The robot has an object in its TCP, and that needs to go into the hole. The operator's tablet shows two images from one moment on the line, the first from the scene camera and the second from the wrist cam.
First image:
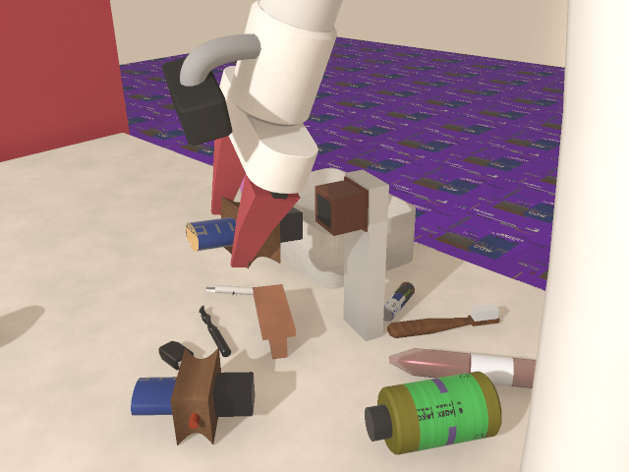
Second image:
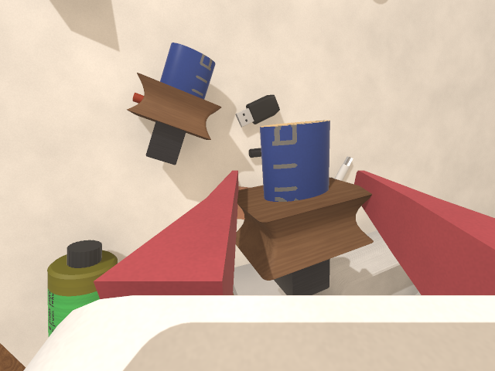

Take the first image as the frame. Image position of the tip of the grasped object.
[296, 221]

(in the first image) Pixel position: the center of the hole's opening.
[323, 210]

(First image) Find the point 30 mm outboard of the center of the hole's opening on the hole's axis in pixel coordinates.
[287, 218]

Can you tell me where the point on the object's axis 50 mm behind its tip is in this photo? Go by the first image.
[233, 231]

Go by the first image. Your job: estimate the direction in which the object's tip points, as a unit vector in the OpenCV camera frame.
[0.90, -0.14, 0.42]

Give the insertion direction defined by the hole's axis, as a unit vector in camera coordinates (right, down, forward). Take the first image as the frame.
[0.89, -0.21, 0.40]

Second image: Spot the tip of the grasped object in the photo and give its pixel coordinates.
[298, 283]

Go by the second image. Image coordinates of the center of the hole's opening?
[301, 327]

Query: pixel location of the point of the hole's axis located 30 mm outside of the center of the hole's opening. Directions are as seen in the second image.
[297, 275]

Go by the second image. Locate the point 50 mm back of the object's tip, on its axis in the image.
[297, 191]

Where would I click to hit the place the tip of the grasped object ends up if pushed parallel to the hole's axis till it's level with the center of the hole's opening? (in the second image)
[301, 317]

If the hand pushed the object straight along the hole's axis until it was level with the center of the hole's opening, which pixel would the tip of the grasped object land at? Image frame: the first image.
[322, 216]

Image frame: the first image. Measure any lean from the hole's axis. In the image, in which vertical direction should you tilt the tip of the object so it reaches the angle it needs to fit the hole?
Up

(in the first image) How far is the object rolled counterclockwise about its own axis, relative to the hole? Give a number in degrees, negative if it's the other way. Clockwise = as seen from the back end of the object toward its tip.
7.2

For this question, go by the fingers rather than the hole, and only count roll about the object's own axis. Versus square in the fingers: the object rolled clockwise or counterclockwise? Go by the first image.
counterclockwise

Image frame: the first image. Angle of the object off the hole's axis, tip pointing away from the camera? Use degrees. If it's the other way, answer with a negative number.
0.9

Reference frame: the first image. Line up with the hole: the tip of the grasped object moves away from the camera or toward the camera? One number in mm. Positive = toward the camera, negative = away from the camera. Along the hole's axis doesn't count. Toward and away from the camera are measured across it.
5.4

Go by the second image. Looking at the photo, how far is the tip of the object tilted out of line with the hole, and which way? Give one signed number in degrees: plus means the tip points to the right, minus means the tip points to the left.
-2.7°
